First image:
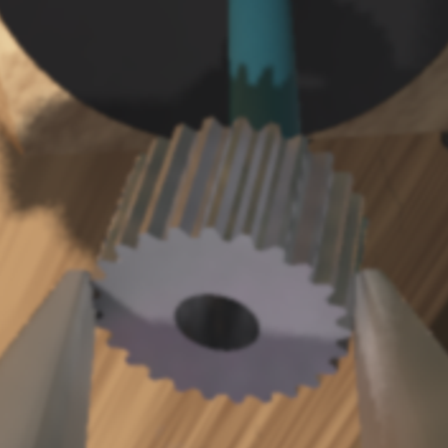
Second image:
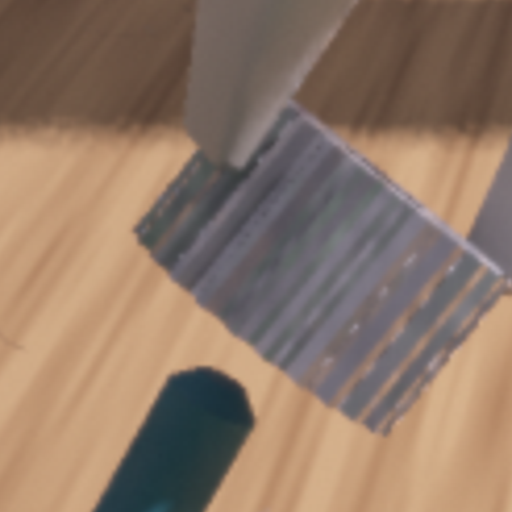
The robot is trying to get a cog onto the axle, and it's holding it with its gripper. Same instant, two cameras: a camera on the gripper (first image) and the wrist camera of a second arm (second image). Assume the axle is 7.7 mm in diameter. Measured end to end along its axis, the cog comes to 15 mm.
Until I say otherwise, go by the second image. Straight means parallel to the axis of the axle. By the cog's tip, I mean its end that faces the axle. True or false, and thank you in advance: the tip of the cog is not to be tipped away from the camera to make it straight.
False

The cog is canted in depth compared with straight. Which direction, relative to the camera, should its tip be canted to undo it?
Away from the camera

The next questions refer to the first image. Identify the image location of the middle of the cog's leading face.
(245, 214)

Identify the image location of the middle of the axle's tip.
(266, 171)

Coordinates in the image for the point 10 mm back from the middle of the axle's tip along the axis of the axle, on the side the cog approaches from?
(269, 238)

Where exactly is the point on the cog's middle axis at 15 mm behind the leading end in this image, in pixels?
(217, 320)

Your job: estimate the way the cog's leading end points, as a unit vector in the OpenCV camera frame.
[0.19, -0.73, 0.65]

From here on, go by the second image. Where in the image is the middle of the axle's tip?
(223, 379)

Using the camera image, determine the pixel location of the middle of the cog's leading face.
(261, 331)

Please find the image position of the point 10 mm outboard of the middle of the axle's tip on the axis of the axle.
(286, 268)

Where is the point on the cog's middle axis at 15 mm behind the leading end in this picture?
(382, 182)

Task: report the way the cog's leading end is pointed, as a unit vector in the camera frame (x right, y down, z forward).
[-0.63, 0.77, 0.06]

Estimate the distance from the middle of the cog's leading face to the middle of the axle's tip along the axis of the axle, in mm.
4.0 mm

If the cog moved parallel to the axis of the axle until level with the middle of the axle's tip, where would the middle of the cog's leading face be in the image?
(236, 375)

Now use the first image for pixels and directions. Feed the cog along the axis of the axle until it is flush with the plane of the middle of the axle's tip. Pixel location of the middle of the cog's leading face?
(244, 188)

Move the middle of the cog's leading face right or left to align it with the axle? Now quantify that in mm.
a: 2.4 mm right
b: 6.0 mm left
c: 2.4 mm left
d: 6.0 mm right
a

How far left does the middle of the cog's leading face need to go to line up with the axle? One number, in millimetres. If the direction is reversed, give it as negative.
-2.4
